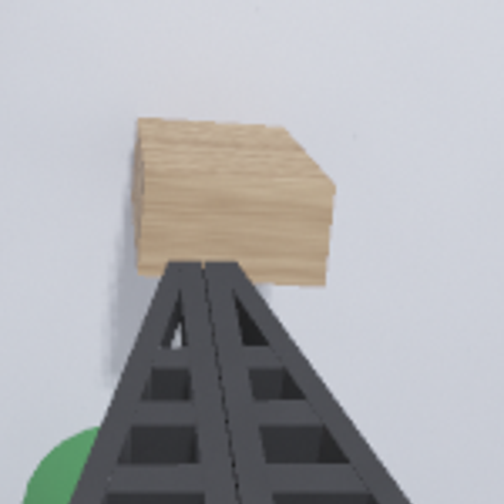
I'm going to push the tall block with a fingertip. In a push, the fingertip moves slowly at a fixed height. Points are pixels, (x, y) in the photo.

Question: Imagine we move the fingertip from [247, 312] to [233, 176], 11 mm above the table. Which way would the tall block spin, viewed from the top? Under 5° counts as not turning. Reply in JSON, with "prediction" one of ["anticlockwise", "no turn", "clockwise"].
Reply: {"prediction": "anticlockwise"}
